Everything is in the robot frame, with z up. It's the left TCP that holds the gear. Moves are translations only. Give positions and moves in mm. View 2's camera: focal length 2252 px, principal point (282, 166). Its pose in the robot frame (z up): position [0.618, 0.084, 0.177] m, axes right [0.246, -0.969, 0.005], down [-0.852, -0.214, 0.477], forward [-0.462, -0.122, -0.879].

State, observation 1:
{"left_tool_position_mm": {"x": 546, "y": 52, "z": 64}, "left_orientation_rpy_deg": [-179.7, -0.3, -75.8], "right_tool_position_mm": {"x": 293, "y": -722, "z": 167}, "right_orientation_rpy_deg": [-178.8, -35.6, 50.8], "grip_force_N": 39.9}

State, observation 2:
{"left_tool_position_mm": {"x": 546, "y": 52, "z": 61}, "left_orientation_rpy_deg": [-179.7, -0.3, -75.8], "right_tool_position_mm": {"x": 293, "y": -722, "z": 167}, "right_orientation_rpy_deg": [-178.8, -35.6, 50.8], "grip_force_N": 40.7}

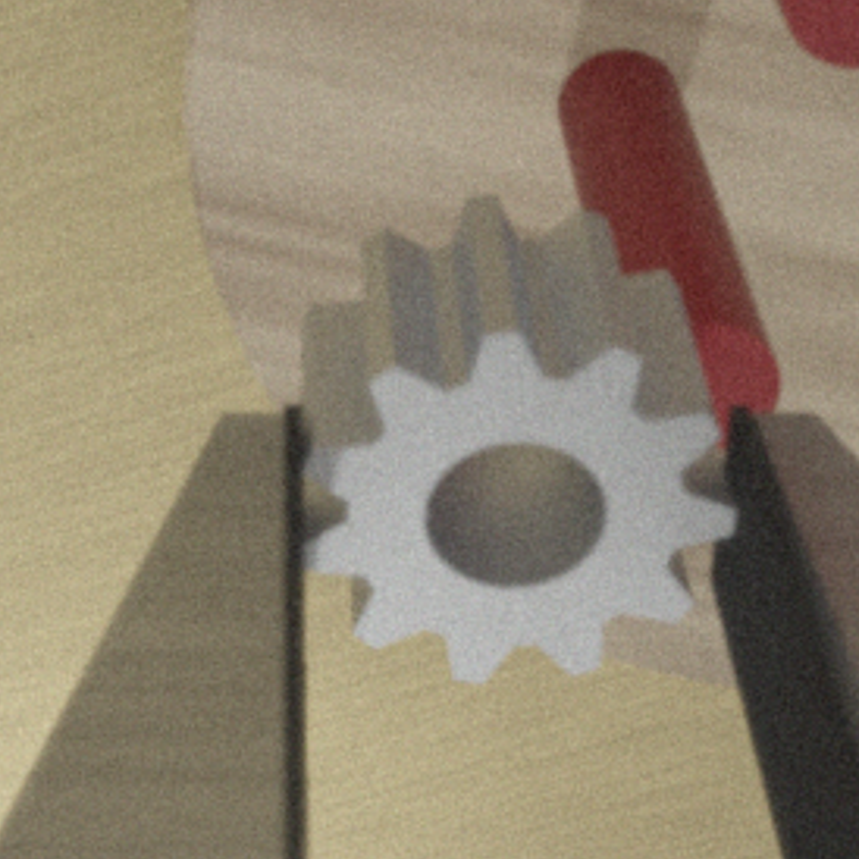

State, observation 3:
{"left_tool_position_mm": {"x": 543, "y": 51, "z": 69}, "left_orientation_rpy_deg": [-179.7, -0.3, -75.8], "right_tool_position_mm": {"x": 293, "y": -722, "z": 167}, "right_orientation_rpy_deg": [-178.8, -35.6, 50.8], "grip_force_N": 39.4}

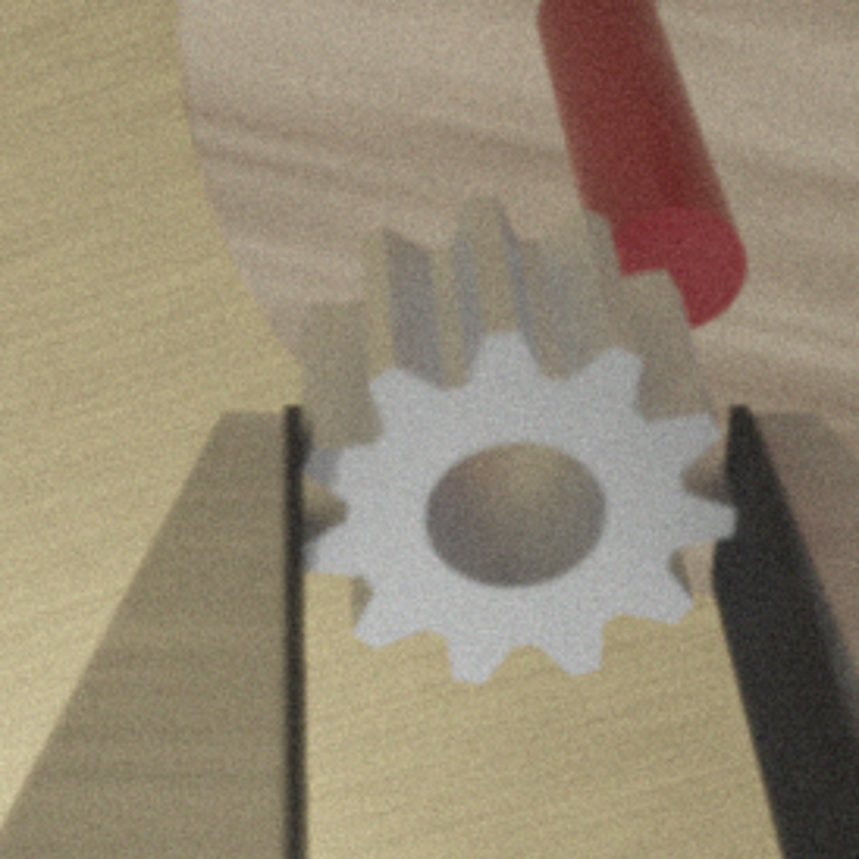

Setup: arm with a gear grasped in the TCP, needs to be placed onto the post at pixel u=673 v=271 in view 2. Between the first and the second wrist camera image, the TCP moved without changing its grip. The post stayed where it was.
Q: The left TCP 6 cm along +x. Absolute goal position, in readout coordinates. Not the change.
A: {"x": 603, "y": 51, "z": 69}
